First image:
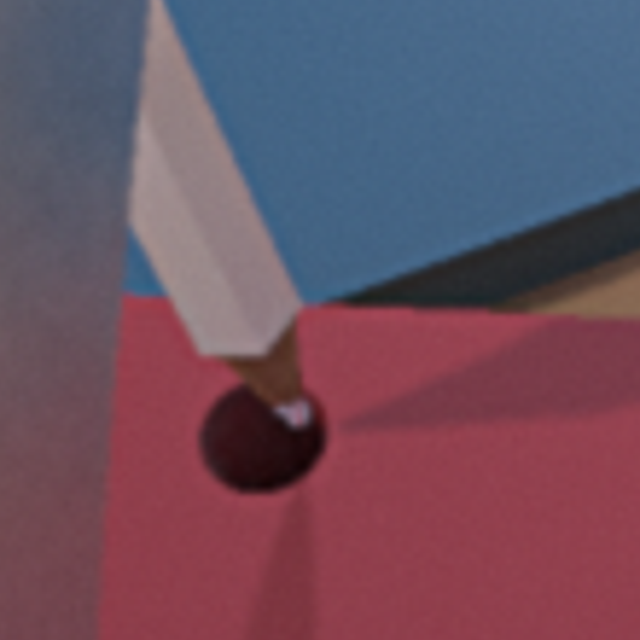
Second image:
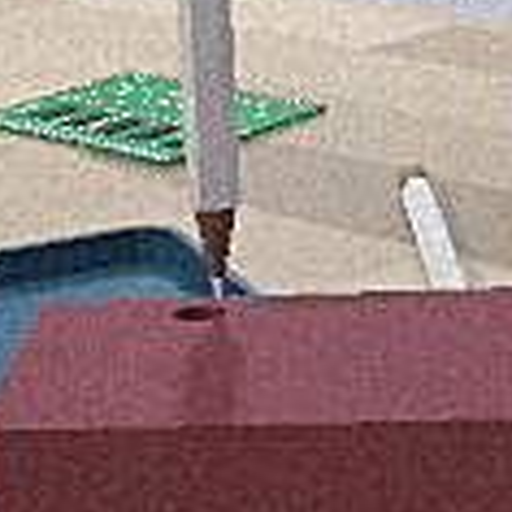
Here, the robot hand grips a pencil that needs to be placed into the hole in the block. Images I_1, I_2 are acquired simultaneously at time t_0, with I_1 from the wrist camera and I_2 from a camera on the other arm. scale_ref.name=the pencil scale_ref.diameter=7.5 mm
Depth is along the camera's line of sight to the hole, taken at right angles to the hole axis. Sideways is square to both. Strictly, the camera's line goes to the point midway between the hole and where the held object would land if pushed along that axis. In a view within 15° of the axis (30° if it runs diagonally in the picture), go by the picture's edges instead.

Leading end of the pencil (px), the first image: [299, 419]
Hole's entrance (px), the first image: [263, 435]
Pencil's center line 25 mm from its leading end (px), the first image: [179, 185]
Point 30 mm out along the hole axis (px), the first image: [123, 166]
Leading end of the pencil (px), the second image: [219, 298]
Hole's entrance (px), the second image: [200, 313]
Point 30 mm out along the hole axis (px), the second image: [193, 95]
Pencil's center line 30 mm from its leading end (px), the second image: [208, 77]
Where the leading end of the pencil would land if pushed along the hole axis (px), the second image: [219, 312]
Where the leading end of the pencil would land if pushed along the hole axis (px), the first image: [307, 435]
